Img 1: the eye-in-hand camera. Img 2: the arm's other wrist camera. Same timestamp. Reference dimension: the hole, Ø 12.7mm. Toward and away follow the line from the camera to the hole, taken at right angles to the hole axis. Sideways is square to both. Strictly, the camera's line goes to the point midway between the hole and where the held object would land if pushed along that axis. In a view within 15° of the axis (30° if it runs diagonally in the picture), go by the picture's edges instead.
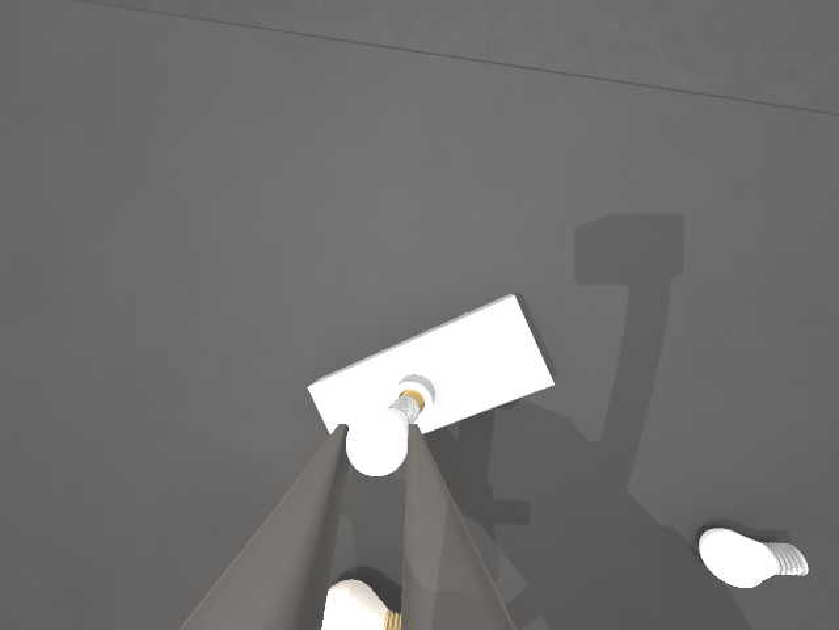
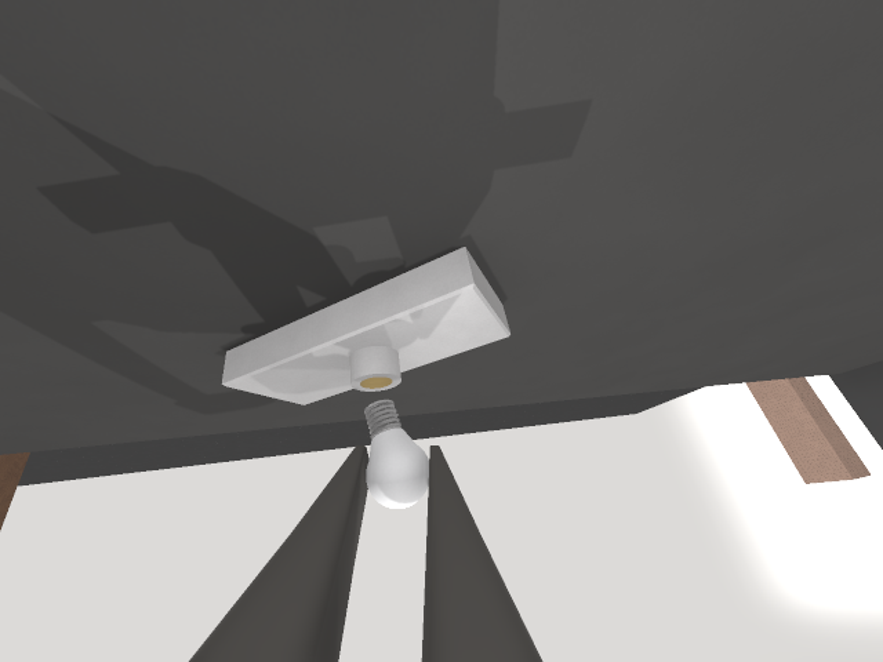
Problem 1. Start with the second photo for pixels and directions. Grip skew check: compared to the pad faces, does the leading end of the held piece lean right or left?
Left

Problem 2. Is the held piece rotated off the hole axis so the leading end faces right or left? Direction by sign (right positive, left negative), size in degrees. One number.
-11

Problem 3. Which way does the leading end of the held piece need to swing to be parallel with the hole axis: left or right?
Right

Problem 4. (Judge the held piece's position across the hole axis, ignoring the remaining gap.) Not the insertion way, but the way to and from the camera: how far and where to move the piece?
1.1 mm closer to the camera

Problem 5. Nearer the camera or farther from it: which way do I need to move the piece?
Nearer the camera.

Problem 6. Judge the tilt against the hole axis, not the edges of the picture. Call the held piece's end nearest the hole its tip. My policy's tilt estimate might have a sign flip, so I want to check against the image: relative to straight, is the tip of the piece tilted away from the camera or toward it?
The tip is tilted away from the camera.

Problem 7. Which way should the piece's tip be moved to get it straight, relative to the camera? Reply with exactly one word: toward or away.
toward
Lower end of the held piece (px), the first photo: [406, 408]
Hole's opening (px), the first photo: [411, 402]
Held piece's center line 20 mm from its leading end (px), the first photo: [385, 433]
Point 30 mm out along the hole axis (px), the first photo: [396, 434]
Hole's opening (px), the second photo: [376, 382]
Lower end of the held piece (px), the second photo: [378, 406]
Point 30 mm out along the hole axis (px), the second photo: [382, 463]
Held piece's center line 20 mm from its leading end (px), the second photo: [394, 456]
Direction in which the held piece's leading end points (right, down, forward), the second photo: [-0.36, -0.78, 0.51]
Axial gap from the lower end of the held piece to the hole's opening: 9.2 mm
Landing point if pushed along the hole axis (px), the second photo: [377, 383]
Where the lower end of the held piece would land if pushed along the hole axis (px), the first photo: [410, 399]
